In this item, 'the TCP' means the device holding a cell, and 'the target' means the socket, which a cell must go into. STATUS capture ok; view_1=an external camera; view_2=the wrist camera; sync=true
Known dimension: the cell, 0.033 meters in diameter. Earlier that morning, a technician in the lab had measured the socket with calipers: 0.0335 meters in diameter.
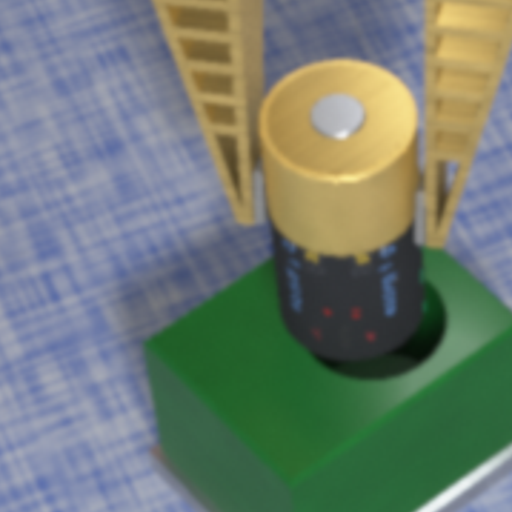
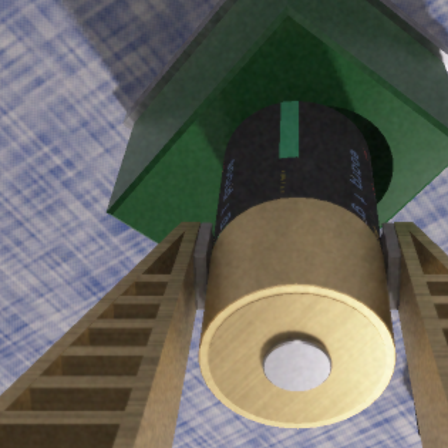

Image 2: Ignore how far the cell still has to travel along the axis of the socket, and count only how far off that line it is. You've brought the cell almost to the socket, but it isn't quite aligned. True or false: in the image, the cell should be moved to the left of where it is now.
False
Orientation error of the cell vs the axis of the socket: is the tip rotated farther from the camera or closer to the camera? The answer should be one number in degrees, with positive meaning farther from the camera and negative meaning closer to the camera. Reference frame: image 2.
0
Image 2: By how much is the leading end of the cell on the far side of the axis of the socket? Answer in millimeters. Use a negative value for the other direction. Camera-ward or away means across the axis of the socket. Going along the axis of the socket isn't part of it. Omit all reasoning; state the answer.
-2.8
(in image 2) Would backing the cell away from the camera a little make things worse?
No
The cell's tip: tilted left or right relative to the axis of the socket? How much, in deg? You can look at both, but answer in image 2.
0°
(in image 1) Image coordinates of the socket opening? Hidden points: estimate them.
(373,321)
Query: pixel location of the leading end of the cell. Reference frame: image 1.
(352,302)
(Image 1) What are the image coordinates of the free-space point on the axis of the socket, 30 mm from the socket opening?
(367,235)
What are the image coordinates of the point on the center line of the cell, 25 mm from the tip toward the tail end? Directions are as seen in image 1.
(346,231)
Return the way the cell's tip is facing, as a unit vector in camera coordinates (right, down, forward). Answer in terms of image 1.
[0.04, 0.51, 0.86]
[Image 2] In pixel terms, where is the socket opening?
(320,169)
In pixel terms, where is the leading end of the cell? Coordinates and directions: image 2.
(297,164)
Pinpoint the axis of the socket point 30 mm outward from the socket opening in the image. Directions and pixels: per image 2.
(323,250)
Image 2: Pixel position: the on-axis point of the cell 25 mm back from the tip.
(297,231)
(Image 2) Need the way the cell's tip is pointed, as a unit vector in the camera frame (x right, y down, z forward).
[0.00, -0.52, 0.86]
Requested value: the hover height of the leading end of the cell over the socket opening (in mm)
2.1
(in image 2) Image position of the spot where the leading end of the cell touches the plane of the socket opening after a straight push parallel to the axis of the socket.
(297,159)
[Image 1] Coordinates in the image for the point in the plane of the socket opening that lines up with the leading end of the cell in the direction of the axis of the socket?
(352,308)
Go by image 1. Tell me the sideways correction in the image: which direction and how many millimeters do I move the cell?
Right, 4.5 mm
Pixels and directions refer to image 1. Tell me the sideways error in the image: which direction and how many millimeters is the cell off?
Left, 4.5 mm
